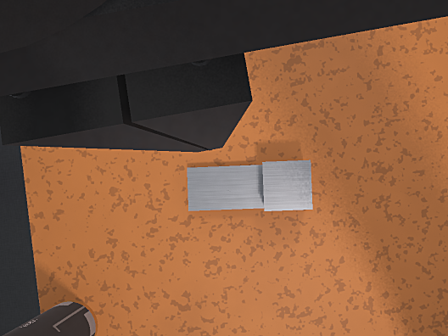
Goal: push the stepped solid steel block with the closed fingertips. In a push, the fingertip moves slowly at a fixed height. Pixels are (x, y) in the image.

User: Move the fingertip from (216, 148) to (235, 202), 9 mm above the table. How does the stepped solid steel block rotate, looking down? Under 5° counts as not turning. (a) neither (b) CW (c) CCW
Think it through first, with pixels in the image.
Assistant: In the image, it goes mostly down.
The center of mass is at (267, 186).
The push's line passes left of the center of mass.
Pushing down, left of the center of mass, turns it counterclockwise.
Answer: c
